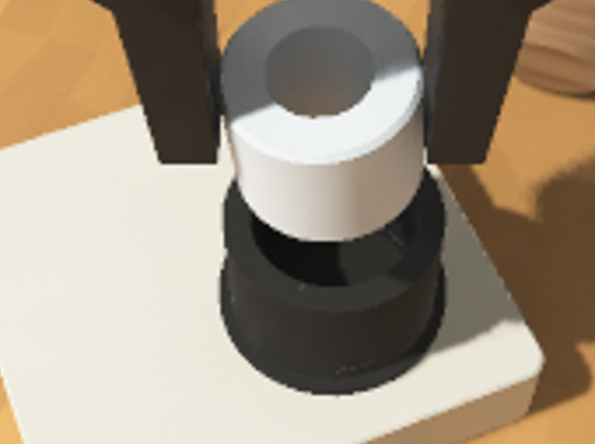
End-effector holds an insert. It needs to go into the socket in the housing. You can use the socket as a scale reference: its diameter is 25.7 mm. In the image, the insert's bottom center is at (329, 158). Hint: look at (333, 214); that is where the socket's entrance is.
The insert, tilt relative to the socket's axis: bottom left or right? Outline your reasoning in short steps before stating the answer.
Bottom at (329, 158)
10 mm back along its center line: (324, 117)
If it were straight, that would be at (329, 112)
The difference has a component of 5.2 px left
At about 7.85 px/mm, that's 5.2 / 7.85 = 0.7 mm
Its back end leans asin(0.7 / 10) = 4° that way, so its bottom points right
Answer: Right
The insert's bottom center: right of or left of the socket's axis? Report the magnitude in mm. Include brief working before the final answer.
Bottom at (329, 158), socket at (333, 214)
Gap along the axis ≈ 23.6 mm
Pushed straight in, it lands at (328, 251)
Its miss has a component of 4.6 px left
Scale that way ≈ 6.63 px/mm
Offset = 4.6 / 6.63 = 0.7 mm
Answer: 0.7 mm left
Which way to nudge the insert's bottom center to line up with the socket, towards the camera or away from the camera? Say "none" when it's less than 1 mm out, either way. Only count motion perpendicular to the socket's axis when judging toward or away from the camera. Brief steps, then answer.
Bottom at (329, 158), socket at (333, 214)
Gap along the axis ≈ 23.6 mm
Pushed straight in, it lands at (328, 251)
Its miss has a component of 36.5 px towards the camera
Scale that way ≈ 5.59 px/mm
Offset = 36.5 / 5.59 = 6.5 mm
Answer: Away
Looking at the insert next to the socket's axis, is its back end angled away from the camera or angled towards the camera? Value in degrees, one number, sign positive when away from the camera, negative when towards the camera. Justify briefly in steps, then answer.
Bottom at (329, 158)
10 mm back along its center line: (324, 117)
If it were straight, that would be at (329, 112)
The difference has a component of 4.1 px towards the camera
At about 6.26 px/mm, that's 4.1 / 6.26 = 0.7 mm
Its back end leans asin(0.7 / 10) = 4° that way, so its bottom points away from the camera
Answer: -4
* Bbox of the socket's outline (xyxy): [249, 146, 417, 287]
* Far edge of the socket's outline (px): (334, 146)
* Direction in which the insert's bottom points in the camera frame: [0.07, 0.45, 0.89]
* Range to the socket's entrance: 19.8 cm
